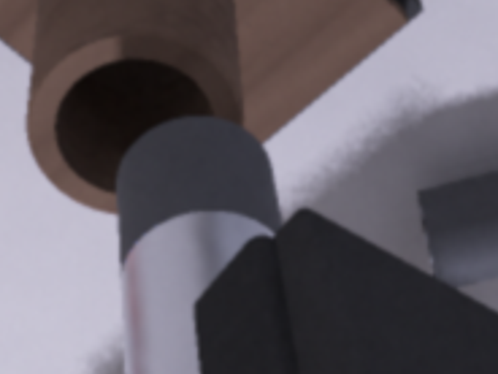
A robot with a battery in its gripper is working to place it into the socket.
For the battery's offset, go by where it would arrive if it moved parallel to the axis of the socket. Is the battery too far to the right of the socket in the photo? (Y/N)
Y
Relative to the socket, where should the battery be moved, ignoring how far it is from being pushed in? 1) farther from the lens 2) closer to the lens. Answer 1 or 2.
2
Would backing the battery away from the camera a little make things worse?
Yes
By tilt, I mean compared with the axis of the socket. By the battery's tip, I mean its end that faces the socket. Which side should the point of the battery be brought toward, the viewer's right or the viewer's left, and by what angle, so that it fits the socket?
The viewer's right, 2°
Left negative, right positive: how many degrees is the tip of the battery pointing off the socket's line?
-2°
